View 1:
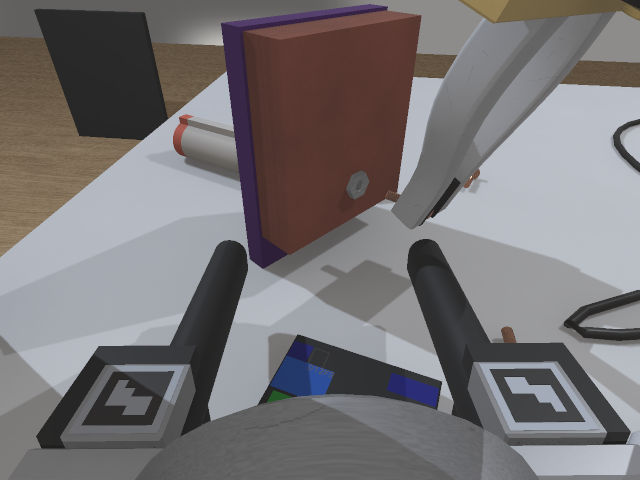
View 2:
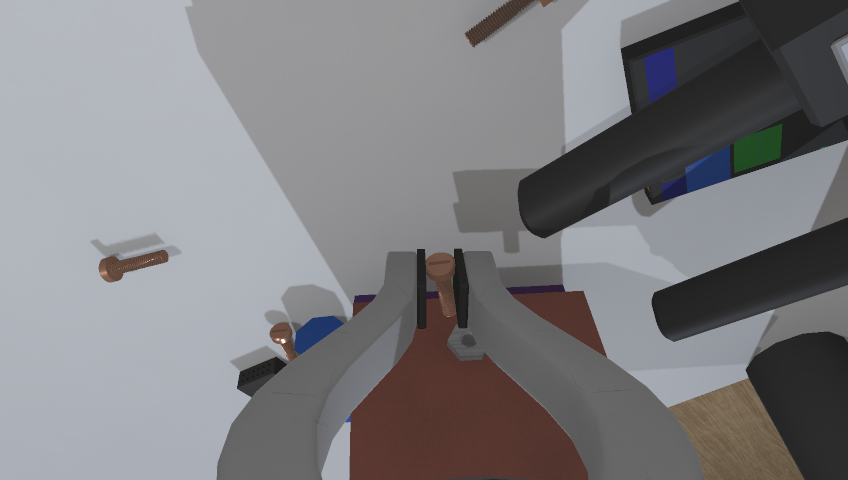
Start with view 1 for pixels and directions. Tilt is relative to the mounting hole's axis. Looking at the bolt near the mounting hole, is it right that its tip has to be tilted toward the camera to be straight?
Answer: No
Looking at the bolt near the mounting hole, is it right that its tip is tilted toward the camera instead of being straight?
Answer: Yes
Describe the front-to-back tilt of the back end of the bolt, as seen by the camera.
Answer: Leaning away from the camera
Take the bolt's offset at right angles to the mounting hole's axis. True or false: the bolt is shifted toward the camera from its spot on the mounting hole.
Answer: False
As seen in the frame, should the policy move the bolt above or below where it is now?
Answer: Below
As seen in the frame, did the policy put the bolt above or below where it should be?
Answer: Above
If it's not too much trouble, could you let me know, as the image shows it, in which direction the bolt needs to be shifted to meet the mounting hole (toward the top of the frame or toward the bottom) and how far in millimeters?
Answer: Toward the bottom of the frame, 1.5 mm
